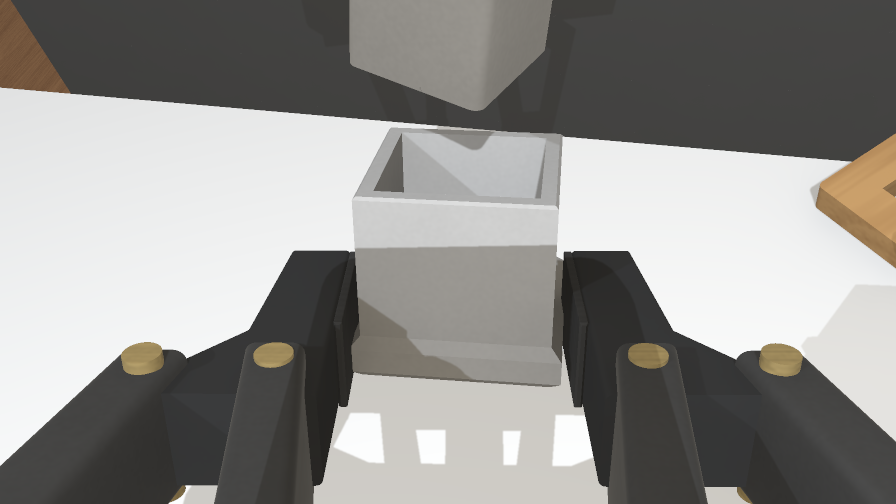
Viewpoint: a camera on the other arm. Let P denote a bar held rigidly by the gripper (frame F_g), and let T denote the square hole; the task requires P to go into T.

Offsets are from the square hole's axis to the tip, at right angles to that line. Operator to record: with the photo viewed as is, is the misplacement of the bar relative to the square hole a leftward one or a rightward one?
Leftward
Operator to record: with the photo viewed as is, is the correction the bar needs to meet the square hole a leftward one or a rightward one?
Rightward
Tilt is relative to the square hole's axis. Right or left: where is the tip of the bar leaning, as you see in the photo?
left
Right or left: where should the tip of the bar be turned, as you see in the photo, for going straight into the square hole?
right
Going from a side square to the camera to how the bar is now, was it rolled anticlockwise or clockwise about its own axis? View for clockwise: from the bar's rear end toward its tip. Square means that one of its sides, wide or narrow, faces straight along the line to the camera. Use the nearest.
Clockwise
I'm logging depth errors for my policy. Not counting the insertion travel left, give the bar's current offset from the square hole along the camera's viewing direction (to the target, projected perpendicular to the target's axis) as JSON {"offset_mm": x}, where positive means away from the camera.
{"offset_mm": 2.6}
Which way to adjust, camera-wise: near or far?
Near.
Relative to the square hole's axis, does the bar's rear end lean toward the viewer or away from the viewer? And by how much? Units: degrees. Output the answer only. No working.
14° toward
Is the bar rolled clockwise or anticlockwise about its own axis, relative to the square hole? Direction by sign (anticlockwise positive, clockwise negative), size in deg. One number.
-22
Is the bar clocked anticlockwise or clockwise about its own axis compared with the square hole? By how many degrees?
22° clockwise
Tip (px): [449, 55]
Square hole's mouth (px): [465, 162]
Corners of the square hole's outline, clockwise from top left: [401, 132], [546, 138], [540, 198], [373, 190]
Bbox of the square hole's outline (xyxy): [373, 132, 546, 198]
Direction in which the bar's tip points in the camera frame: [-0.07, 0.74, 0.67]
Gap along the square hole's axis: 14.5 mm
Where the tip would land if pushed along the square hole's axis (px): [450, 155]
